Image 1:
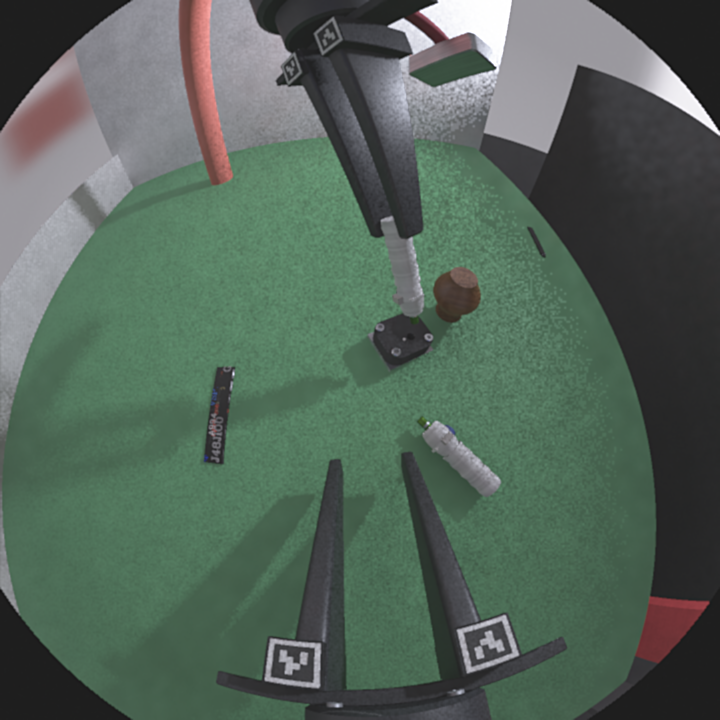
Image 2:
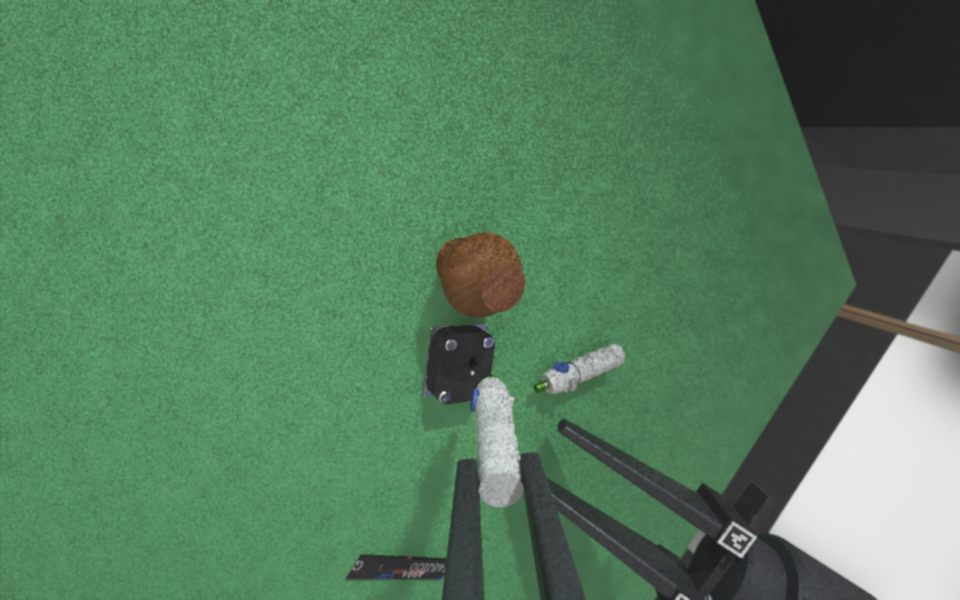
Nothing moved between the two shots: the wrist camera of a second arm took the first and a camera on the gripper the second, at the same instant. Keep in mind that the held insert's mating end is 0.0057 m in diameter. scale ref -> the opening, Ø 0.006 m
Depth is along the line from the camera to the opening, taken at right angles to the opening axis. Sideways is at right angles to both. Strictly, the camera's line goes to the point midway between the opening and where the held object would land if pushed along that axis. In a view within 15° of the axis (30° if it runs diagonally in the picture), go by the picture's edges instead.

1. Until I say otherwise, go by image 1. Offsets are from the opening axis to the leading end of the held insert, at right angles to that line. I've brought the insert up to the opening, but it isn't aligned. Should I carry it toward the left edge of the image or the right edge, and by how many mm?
The right edge, 1.4 mm

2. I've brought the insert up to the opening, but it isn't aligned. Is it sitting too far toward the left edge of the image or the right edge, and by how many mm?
The left edge, 1.4 mm

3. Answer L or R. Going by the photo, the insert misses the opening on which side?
L

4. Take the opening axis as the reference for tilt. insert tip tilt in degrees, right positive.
27

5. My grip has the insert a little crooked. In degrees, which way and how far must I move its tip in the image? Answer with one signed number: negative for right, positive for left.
27°

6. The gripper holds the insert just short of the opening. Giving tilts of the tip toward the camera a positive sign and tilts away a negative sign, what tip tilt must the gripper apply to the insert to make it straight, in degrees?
-12°

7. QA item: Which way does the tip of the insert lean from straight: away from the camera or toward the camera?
The tip leans 12° toward the camera.

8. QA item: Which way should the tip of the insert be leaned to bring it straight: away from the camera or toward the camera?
The tip should be leaned 12° away from the camera.
